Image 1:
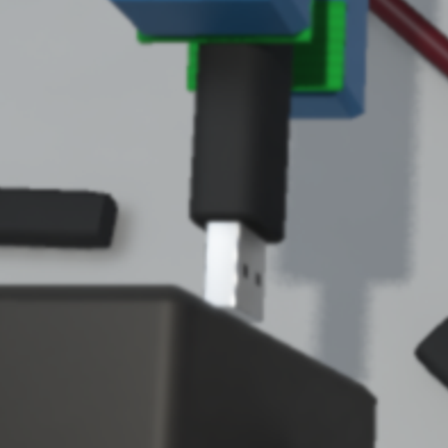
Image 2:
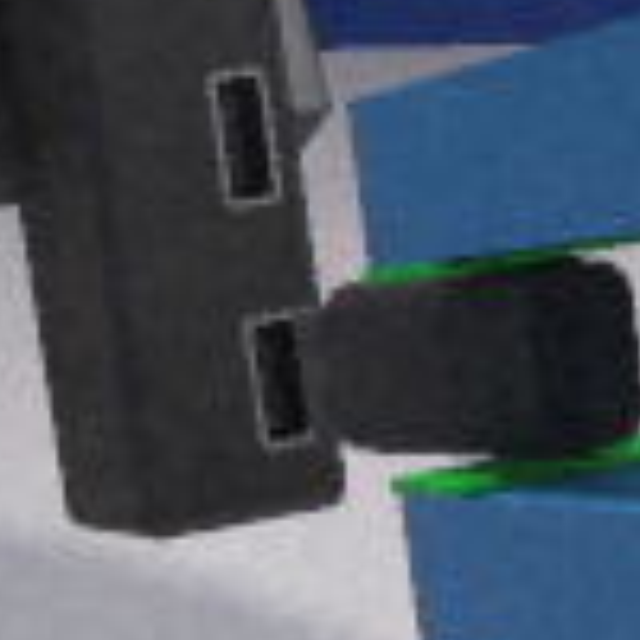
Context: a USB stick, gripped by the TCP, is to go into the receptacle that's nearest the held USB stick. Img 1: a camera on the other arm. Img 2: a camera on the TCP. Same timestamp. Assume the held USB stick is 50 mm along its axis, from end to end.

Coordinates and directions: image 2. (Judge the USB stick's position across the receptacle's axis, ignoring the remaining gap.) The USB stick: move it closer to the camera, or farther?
Closer

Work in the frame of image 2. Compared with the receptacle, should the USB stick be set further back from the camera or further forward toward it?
Further forward

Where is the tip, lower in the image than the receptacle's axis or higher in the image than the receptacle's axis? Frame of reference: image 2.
Higher
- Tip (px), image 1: [234, 315]
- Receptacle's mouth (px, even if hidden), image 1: [240, 375]
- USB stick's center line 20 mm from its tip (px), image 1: [240, 177]
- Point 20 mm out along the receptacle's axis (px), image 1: [247, 236]
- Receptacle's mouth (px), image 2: [280, 380]
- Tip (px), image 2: [321, 367]
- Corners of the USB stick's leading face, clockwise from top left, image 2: [292, 310], [333, 303], [350, 423], [308, 430]
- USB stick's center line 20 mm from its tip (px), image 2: [413, 363]
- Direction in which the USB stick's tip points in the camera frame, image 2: [-0.27, -0.05, 0.96]
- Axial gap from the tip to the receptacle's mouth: 8.3 mm
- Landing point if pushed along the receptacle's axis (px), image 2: [287, 368]
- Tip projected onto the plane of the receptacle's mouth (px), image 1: [231, 374]

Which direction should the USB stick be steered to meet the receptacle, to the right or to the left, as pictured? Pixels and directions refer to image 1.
It should be steered to the right.

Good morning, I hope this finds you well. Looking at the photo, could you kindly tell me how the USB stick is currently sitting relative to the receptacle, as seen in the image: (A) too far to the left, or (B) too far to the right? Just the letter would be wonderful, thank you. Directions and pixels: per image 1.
A
